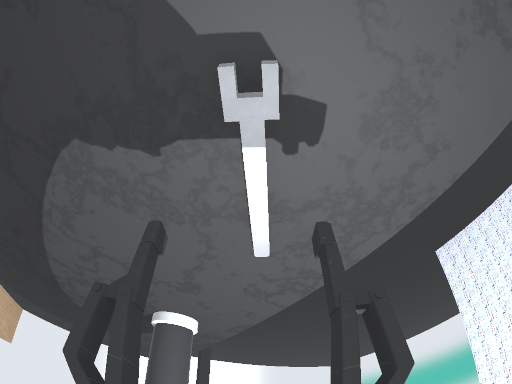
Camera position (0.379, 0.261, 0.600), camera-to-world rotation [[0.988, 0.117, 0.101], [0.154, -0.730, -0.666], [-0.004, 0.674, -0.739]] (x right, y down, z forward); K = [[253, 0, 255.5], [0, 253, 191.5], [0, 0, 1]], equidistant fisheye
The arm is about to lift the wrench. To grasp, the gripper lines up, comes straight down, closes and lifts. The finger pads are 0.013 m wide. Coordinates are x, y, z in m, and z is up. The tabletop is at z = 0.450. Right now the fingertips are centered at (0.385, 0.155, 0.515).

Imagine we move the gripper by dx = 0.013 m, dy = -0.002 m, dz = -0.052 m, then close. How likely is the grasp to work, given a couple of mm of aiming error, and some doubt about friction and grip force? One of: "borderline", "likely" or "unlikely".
unlikely

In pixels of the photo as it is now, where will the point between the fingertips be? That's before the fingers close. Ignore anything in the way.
(260, 175)
